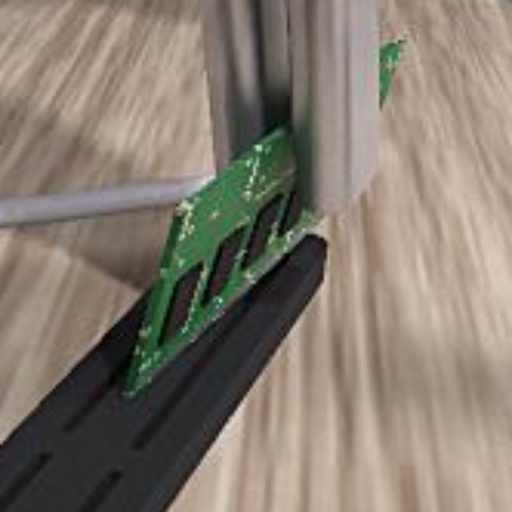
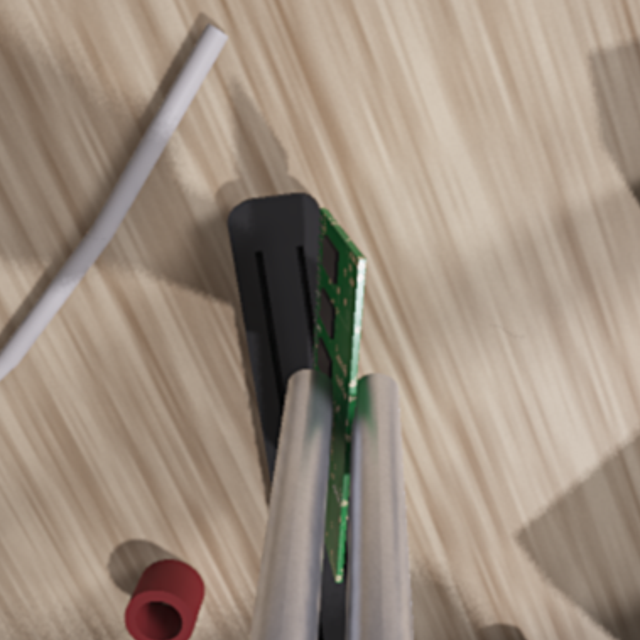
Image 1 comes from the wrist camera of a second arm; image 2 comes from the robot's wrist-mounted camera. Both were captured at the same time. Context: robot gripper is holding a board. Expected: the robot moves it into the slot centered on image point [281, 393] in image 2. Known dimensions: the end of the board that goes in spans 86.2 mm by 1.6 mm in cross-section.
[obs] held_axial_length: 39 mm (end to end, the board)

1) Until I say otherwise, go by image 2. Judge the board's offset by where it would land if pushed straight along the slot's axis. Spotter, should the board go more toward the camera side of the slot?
No
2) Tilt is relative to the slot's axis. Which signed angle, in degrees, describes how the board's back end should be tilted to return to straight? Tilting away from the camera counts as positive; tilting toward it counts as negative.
-5°
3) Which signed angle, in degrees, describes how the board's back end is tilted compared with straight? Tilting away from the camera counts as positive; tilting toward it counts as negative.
+5°
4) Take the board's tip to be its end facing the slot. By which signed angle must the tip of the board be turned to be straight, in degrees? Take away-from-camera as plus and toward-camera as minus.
+5°
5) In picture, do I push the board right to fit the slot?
No
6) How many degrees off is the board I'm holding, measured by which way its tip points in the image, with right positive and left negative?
-16°
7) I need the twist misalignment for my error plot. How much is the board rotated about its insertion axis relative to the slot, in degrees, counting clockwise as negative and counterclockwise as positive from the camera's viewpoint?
-10°
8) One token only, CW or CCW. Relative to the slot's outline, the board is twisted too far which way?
CW
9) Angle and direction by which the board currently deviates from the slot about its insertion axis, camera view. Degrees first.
10° clockwise
